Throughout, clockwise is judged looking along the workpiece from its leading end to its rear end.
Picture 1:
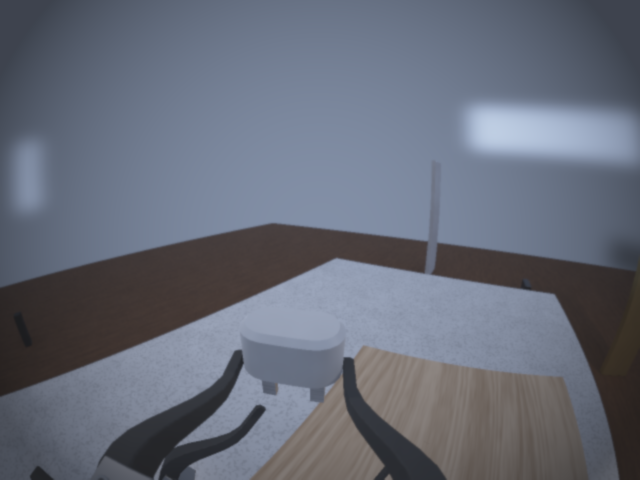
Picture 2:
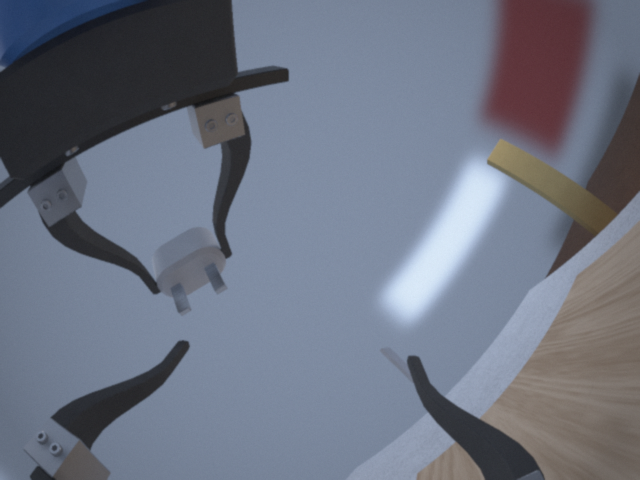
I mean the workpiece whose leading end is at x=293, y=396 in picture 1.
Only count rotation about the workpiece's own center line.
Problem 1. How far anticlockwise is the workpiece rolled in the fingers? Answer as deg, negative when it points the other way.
6.0
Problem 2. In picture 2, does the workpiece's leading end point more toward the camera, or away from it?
Toward
